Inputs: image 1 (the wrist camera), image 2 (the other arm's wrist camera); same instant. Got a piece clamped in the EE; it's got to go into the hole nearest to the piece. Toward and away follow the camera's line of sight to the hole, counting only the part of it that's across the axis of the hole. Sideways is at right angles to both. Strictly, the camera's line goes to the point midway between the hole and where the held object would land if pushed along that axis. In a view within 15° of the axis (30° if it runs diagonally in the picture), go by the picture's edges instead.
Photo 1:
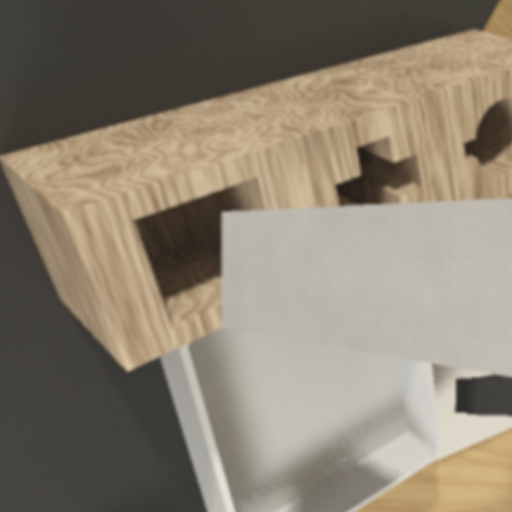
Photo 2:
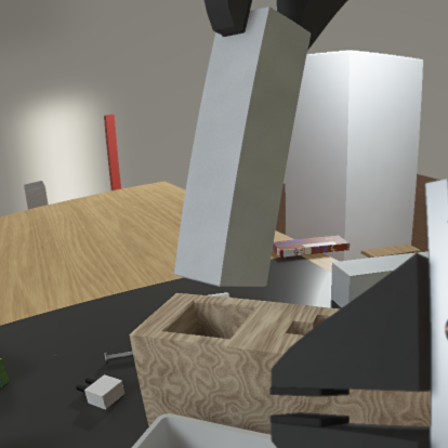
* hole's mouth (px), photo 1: (216, 251)
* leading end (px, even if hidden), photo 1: (276, 268)
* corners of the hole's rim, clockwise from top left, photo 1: (135, 220), (258, 177), (284, 276), (173, 326)
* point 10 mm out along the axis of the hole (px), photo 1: (233, 263)
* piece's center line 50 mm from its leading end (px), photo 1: (382, 273)
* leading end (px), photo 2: (220, 280)
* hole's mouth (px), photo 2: (210, 318)
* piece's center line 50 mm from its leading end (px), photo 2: (237, 170)
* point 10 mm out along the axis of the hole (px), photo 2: (208, 298)
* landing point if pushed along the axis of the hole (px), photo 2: (223, 320)
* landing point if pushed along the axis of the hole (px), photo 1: (242, 244)
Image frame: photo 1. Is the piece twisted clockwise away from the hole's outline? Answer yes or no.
Yes
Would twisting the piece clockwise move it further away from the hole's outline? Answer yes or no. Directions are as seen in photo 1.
Yes
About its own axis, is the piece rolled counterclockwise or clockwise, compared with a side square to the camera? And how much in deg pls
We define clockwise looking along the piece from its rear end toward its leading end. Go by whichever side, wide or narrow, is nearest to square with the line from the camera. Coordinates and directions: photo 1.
counterclockwise, 5°
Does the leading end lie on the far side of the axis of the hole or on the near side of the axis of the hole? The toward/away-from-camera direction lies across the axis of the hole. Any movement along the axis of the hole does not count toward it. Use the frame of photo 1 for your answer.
far side
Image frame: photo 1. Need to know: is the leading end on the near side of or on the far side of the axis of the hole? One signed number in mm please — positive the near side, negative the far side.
-5
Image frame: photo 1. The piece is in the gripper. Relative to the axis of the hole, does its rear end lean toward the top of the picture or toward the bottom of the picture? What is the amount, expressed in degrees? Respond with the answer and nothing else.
up, 14°
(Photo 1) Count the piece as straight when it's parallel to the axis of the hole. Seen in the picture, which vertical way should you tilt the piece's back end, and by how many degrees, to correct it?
Down, 14°
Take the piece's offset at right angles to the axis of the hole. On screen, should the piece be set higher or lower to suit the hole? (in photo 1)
lower
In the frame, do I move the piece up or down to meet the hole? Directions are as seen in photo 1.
down
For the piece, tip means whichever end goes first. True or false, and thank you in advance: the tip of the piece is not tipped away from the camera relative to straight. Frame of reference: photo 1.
False
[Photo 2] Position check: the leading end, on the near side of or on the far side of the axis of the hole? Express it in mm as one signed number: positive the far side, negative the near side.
-4
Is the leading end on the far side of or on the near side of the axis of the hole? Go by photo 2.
near side
